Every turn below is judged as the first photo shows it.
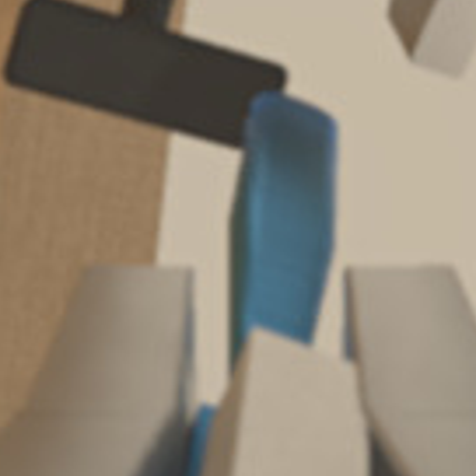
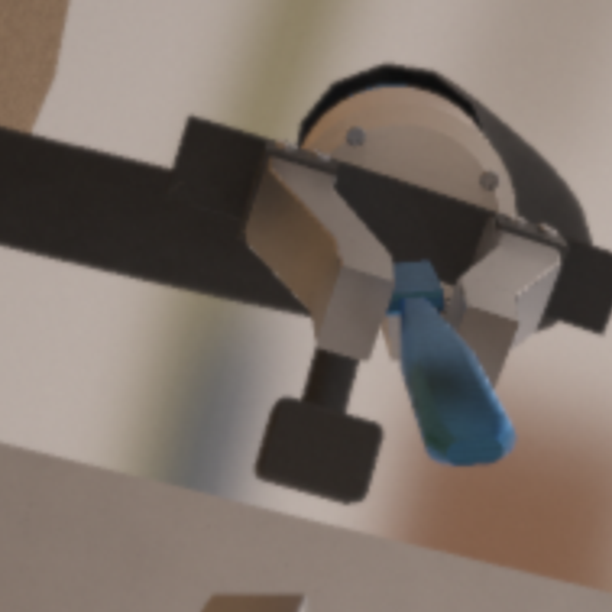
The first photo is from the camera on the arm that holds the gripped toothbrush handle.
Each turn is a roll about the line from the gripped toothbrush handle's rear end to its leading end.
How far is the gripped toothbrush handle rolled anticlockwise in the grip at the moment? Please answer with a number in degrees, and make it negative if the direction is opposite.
-22

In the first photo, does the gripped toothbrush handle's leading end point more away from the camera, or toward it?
away
